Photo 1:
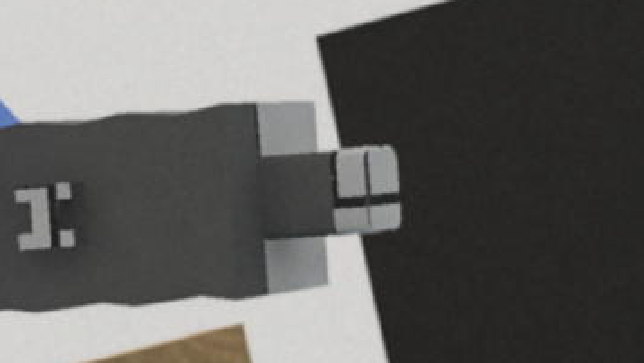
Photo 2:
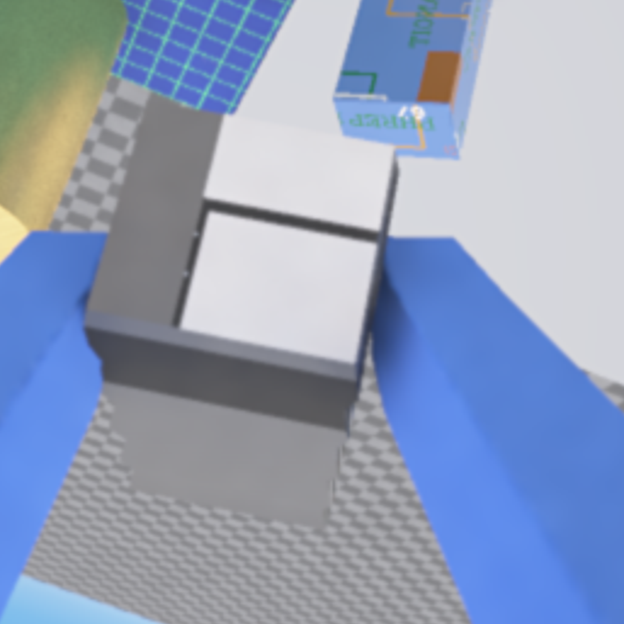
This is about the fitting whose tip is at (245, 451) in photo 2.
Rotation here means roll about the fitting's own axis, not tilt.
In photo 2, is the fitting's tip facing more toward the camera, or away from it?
away
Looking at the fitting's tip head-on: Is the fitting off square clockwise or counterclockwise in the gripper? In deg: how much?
11° counterclockwise
